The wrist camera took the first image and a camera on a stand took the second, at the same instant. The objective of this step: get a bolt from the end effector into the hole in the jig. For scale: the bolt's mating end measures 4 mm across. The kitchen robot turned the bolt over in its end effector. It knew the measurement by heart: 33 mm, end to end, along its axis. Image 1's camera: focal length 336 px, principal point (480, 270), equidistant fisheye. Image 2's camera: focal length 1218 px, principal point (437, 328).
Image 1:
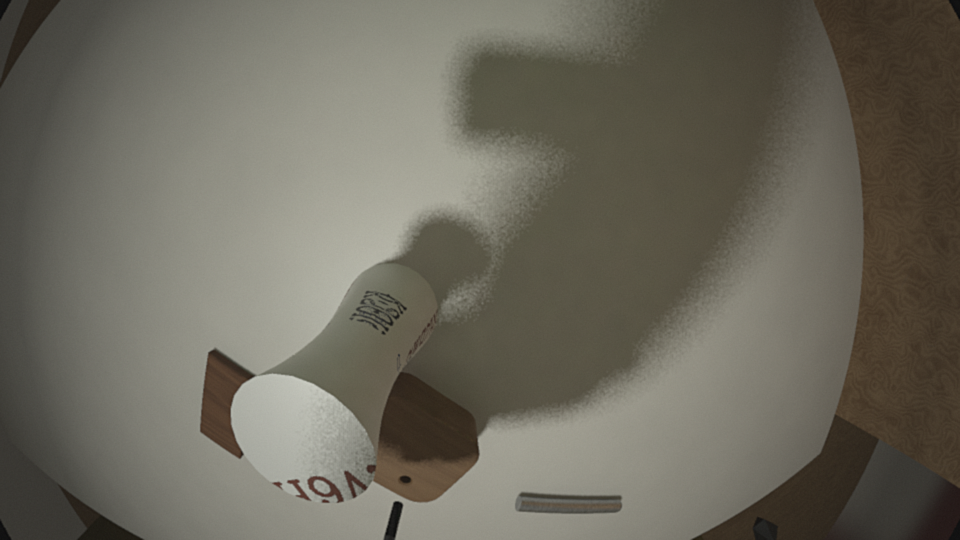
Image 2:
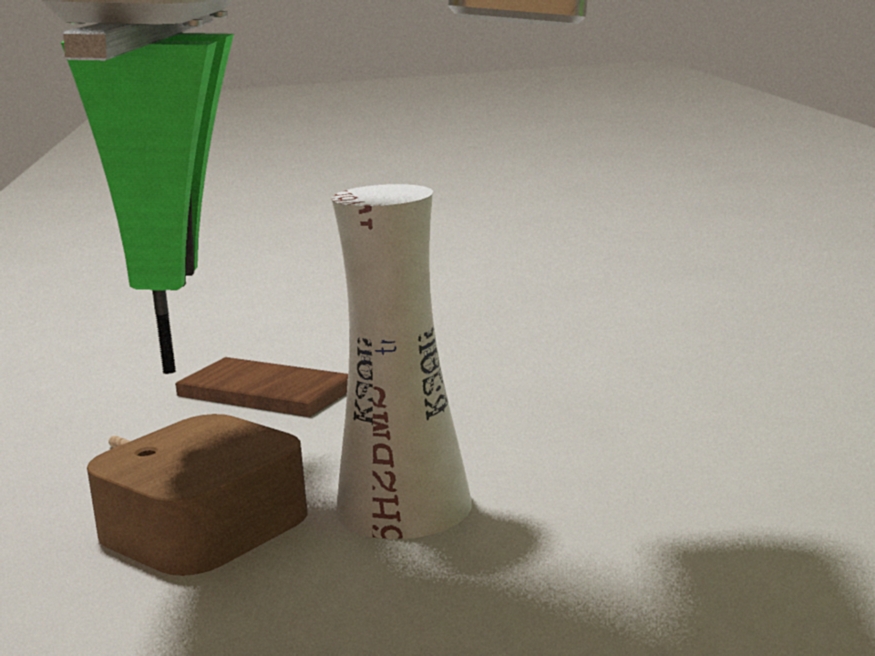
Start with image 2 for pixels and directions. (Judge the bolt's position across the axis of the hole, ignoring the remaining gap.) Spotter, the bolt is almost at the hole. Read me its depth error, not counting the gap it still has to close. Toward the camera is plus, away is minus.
+3.7 mm
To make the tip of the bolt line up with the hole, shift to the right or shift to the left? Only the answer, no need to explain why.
left
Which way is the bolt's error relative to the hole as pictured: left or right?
Right
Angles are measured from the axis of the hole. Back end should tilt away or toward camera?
toward
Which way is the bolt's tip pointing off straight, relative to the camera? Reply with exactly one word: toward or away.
toward
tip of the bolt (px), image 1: (398, 504)
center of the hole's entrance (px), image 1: (405, 480)
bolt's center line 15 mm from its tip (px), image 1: (390, 533)
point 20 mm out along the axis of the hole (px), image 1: (400, 512)
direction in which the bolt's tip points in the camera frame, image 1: [-0.01, -0.15, 0.99]
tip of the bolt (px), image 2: (169, 372)
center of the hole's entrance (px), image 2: (146, 451)
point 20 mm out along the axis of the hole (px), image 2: (137, 386)
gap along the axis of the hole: 24.2 mm
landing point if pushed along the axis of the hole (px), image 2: (179, 451)
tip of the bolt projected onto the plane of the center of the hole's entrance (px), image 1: (405, 464)
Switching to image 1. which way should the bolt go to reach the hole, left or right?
right
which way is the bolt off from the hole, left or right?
left
